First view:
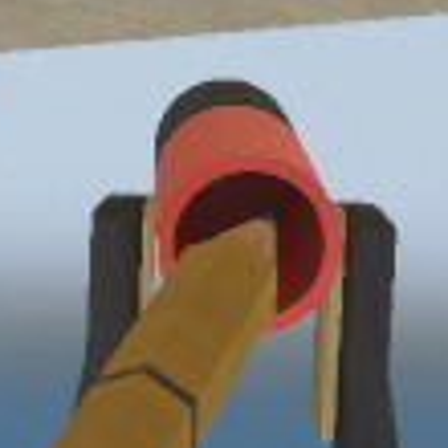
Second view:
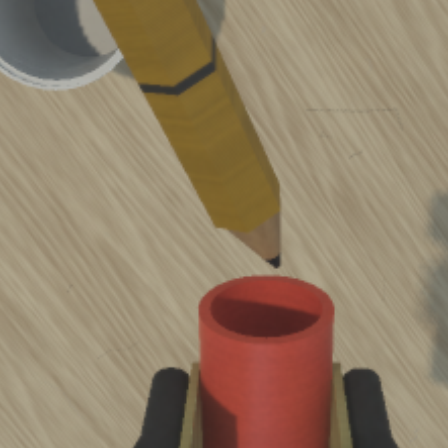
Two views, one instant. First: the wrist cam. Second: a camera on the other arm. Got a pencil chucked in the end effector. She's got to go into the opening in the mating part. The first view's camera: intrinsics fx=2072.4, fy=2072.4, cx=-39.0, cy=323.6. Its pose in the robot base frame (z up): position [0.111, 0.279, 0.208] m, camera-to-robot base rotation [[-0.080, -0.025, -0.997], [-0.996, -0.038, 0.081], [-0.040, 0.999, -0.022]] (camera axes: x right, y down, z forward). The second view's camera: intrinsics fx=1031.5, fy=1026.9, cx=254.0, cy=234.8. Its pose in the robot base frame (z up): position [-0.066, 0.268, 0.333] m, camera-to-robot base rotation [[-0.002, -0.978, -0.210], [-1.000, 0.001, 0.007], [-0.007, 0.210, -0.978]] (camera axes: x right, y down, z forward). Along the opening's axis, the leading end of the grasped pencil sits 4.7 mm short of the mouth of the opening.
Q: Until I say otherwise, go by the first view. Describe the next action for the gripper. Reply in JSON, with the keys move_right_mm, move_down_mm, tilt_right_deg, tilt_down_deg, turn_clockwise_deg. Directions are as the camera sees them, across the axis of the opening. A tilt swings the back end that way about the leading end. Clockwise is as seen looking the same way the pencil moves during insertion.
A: {"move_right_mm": -1.7, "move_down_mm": 3.8, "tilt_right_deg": 19, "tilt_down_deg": -19, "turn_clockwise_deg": 0}
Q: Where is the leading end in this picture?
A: [268, 218]
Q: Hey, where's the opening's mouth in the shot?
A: [248, 246]
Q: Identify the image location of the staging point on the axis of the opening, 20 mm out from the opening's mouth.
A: [258, 285]
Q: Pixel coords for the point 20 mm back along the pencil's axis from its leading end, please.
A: [207, 317]
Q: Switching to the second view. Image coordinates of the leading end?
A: [277, 265]
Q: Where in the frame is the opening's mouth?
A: [266, 307]
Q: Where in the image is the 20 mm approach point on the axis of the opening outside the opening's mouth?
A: [266, 177]
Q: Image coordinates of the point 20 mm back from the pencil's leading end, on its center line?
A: [229, 167]
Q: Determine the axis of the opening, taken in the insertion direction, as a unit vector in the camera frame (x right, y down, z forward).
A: [0.00, 0.90, 0.45]
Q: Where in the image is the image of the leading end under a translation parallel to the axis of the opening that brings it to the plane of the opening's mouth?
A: [277, 294]
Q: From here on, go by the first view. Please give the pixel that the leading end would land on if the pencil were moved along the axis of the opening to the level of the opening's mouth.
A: [266, 210]
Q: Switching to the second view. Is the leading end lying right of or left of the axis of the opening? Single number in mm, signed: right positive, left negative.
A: 1.6
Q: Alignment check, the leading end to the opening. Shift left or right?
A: left
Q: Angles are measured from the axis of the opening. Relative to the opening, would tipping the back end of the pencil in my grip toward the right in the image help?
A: Yes
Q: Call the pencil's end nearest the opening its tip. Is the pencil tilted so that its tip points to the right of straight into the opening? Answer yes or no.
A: yes
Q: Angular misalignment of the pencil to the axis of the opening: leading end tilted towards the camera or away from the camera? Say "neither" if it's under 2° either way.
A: away
